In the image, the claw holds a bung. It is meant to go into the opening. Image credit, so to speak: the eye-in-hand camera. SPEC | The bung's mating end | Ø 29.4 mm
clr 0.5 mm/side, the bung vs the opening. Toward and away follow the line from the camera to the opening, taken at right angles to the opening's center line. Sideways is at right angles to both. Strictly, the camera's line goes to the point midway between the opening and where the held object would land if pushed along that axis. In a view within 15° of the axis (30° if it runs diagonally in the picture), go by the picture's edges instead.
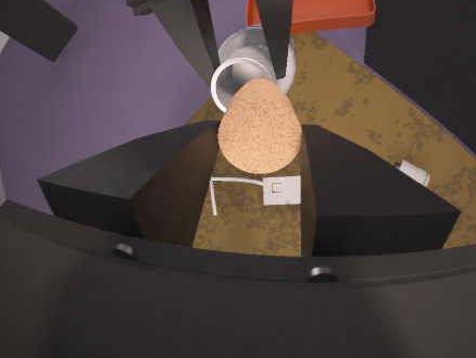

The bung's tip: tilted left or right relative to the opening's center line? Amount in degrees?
left, 6°

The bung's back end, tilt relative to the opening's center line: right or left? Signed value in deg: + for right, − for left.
+6

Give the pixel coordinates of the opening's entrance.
[241, 89]

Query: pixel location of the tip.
[260, 99]

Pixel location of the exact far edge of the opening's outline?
[231, 111]

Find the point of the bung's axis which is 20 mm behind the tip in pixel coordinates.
[260, 113]

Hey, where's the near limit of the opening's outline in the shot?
[252, 65]

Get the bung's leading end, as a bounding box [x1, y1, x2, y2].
[238, 78, 281, 119]

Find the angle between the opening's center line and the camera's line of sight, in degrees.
20°

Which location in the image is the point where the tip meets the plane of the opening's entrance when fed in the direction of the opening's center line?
[262, 91]

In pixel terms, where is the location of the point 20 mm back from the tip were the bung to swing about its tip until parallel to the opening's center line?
[254, 113]
